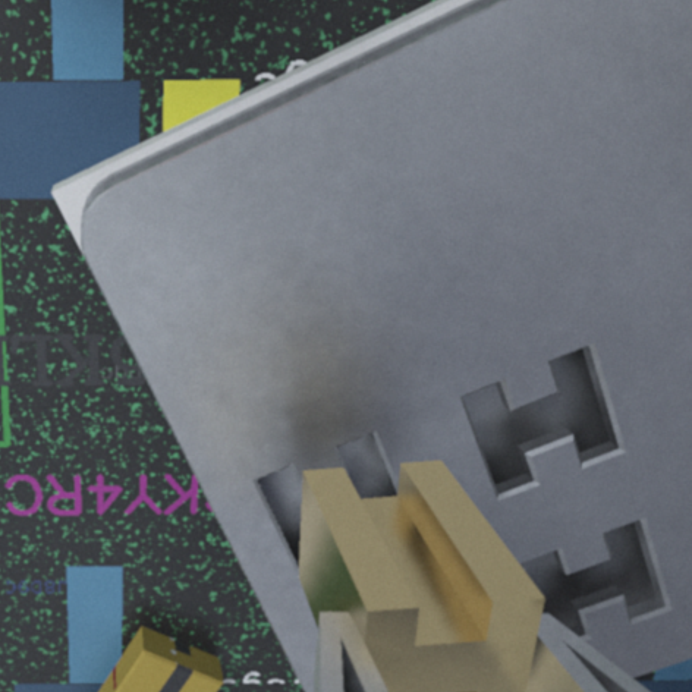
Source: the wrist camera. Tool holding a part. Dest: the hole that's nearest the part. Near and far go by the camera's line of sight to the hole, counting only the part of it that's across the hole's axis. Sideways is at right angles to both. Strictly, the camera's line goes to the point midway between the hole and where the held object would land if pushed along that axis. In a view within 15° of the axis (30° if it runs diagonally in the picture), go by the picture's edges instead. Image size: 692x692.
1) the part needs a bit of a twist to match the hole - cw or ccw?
ccw
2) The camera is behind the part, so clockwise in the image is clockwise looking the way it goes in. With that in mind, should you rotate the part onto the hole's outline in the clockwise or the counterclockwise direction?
Rotate it in the counterclockwise direction.
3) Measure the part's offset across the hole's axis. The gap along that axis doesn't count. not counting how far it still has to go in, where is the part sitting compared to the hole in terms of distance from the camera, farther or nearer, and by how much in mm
nearer, 6 mm
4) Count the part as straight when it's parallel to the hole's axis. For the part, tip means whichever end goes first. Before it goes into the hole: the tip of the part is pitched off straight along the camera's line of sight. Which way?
Toward the lens
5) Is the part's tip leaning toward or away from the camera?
It's leaning toward the camera.
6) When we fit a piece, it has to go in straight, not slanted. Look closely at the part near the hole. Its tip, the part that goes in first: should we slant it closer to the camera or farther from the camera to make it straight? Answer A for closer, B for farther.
B
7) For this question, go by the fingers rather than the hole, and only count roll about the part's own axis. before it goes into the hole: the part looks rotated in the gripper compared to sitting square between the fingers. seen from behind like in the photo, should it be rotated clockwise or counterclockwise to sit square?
clockwise
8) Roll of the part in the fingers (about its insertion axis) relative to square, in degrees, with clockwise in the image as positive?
-3.8°
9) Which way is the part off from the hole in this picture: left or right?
right
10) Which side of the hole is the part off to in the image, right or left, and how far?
Right, 4 mm
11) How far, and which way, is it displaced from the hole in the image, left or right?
4 mm right
